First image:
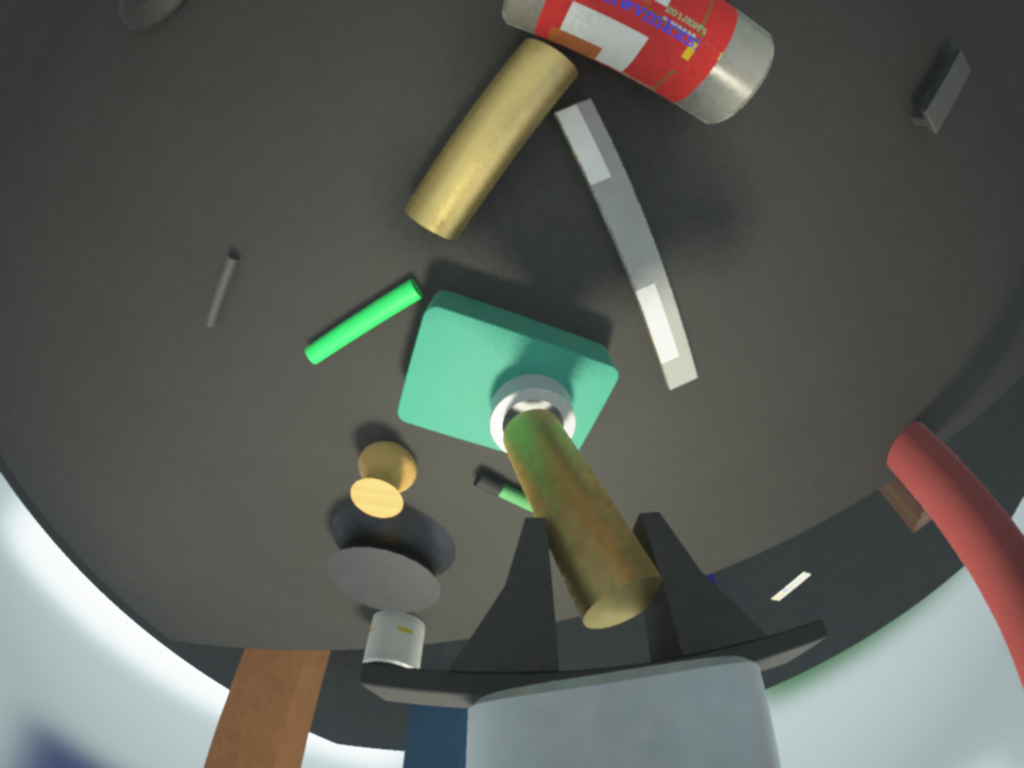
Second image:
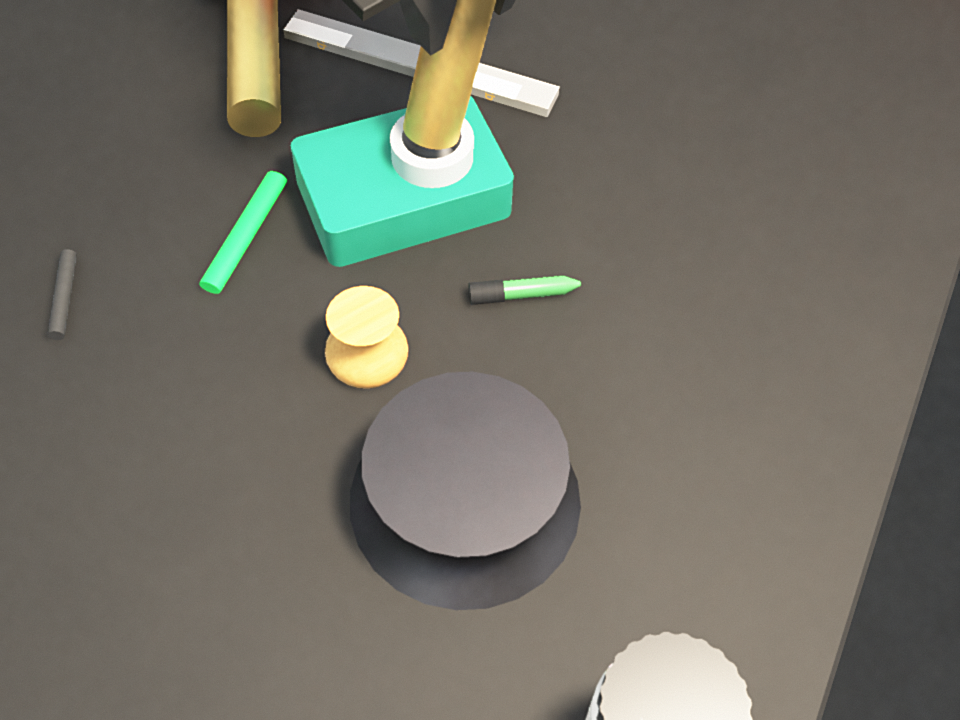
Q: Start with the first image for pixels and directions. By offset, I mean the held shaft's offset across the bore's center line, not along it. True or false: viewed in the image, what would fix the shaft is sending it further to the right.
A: True

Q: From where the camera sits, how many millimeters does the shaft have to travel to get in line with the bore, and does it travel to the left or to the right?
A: 1 mm, to the right

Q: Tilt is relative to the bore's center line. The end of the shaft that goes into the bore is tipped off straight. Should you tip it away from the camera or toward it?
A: away

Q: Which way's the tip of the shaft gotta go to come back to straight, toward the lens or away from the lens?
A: Away

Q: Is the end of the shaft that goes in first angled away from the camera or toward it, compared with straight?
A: toward

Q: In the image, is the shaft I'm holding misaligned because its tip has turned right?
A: No
